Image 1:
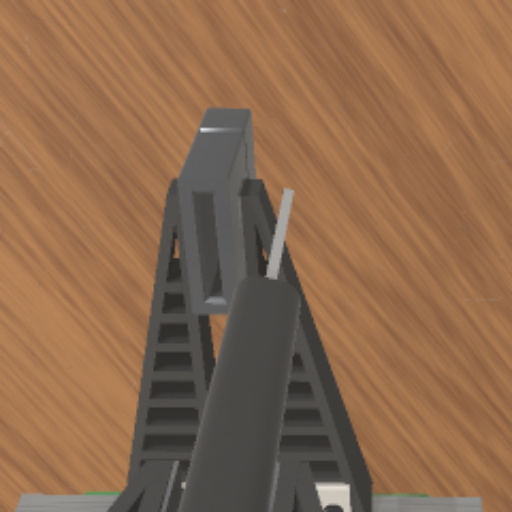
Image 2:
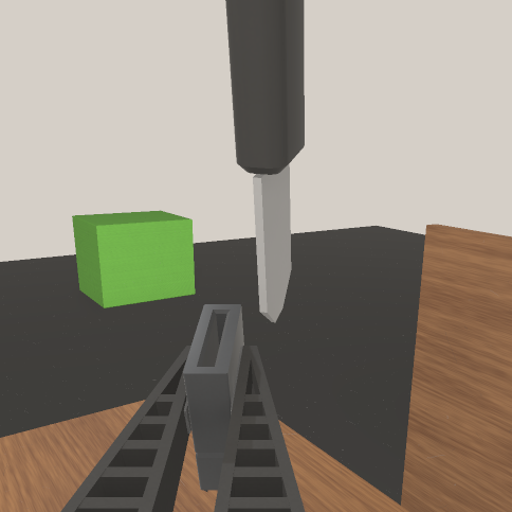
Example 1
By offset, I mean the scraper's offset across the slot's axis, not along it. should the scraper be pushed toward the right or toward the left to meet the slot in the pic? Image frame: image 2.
toward the left

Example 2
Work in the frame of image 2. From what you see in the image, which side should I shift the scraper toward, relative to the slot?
The left

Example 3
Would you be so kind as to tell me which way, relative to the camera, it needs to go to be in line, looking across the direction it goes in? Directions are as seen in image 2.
Toward the camera

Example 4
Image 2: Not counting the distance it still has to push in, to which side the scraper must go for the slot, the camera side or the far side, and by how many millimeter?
To the camera side, 5 mm.

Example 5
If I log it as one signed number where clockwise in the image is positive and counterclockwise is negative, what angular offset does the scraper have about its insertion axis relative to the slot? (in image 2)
13°

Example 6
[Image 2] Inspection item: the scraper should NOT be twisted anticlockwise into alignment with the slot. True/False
False
